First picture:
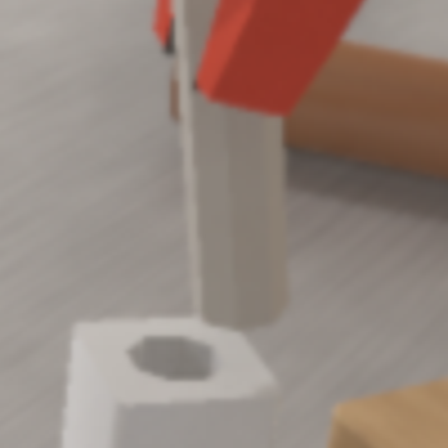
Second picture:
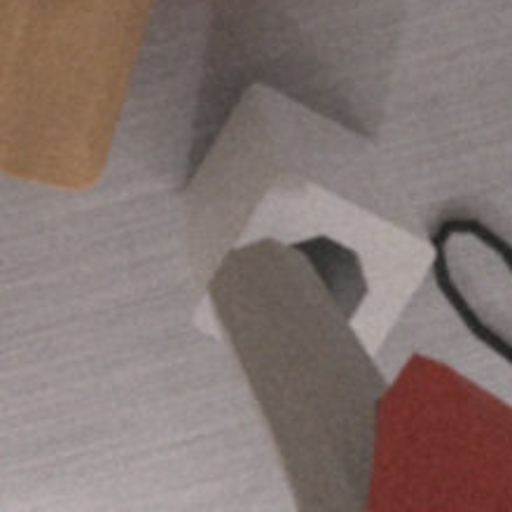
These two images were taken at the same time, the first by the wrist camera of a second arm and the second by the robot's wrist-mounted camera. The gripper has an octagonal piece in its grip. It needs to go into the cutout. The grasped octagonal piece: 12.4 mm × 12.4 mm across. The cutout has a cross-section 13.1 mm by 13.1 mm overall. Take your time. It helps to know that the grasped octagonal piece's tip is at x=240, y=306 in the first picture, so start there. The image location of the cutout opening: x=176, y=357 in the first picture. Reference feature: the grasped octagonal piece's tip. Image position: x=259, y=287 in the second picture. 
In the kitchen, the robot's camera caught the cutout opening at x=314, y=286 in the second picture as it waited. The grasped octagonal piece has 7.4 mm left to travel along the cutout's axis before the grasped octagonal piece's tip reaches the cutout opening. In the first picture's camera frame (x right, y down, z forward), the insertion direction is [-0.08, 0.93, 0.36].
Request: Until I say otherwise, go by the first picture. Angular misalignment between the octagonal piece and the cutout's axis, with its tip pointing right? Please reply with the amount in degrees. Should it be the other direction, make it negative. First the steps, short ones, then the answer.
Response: Tip at x=240, y=306
20 mm back along its center line: x=234, y=178
If it were straight, that would be at x=258, y=173
The difference has a component of 23.5 px left
At about 7.45 px/mm, that's 23.5 / 7.45 = 3.2 mm
Its back end leans asin(3.2 / 20) = 9° that way, so its tip points right
Final answer: 9

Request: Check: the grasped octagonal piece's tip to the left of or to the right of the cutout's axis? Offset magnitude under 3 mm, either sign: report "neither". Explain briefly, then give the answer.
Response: Tip at x=240, y=306, cutout at x=176, y=357
Gap along the axis ≈ 7.4 mm
Pushed straight in, it lands at x=234, y=352
Its miss has a component of 56.9 px right
Scale that way ≈ 7.16 px/mm
Offset = 56.9 / 7.16 = 7.9 mm
Final answer: right

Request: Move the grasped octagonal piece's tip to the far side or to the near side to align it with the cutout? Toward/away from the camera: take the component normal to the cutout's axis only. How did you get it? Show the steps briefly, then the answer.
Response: The first picture: tip at x=240, y=306, cutout at x=176, y=357
The second picture: tip at x=259, y=287, cutout at x=314, y=286
Let g be the gap along the axis, d the offset away from the first picture's camera, and s the offset to the right in the first picture
s ≈ 7.9 mm
In the first picture it looks 8.2 mm out along the axis: 0.89 g + 0.46 d - 0.01 s = 8.2
In the second picture it looks -6.3 mm across the axis (right is positive): -0.94 d - 0.35 s = -6.3
Solving: g = 7.4 mm, d = 3.8 mm
Final answer: near side

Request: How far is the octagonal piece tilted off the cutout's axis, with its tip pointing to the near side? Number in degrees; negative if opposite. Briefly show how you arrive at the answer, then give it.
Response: If it were straight, the octagonal piece would be seen about 64° from end-on
It's seen about 59° from end-on
Its back end leans 64 - 59 = 5° to the near side, so its tip points to the far side
Final answer: -5
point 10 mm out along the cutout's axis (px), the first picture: x=184, y=293
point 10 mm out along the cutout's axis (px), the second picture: x=327, y=326
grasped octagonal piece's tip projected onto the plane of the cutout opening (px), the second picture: x=253, y=259
